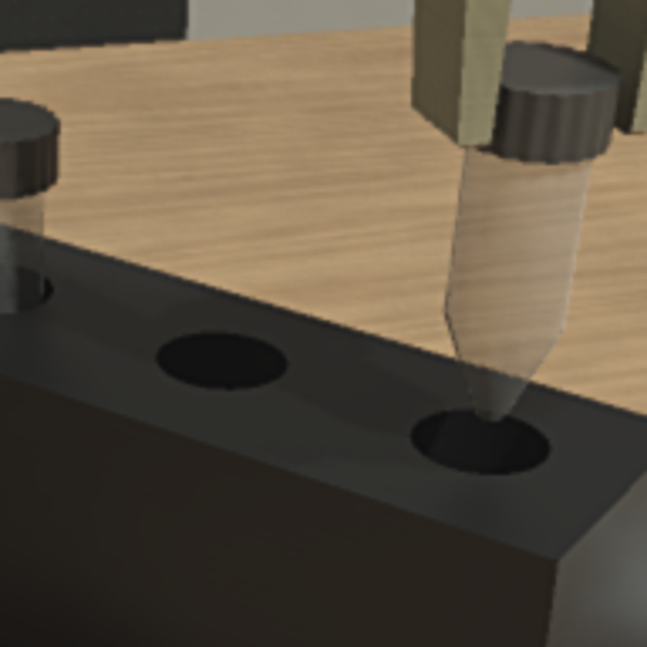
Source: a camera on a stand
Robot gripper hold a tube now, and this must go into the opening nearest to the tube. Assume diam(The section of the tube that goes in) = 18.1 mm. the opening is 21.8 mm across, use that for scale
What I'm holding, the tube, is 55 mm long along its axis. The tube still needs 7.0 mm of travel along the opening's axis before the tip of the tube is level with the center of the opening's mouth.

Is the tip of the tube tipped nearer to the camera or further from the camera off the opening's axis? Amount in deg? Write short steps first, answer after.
If it were straight, the tube would be seen about 64° from end-on
It's seen about 63° from end-on
Its upper end leans 64 - 63 = 1° nearer to the camera, so its tip points further from the camera
So: 1° further

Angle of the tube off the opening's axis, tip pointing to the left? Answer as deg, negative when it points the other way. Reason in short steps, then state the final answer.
Tip at (490, 413)
50 mm back along its center line: (535, 102)
If it were straight, that would be at (528, 100)
The difference has a component of 6.7 px to the right
At about 7.13 px/mm, that's 6.7 / 7.13 = 0.9 mm
Its upper end leans asin(0.9 / 50) = 1° that way, so its tip points to the left
So: 1

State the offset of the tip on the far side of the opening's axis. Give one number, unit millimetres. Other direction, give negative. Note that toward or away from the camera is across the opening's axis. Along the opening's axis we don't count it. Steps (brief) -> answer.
Tip at (490, 413), opening at (480, 441)
Gap along the axis ≈ 7.0 mm
Pushed straight in, it lands at (485, 454)
Its miss has a component of 12.1 px nearer to the camera
Scale that way ≈ 2.97 px/mm
Offset = 12.1 / 2.97 = 4.1 mm
So: -4.1

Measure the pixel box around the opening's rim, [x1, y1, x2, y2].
[410, 409, 550, 475]

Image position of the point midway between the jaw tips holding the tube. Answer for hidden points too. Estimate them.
(535, 125)

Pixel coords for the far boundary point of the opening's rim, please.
(484, 410)

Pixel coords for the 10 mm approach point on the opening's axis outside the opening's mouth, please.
(487, 383)

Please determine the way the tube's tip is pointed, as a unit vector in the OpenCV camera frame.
[-0.06, 0.87, 0.48]

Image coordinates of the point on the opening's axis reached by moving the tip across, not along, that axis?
(485, 401)
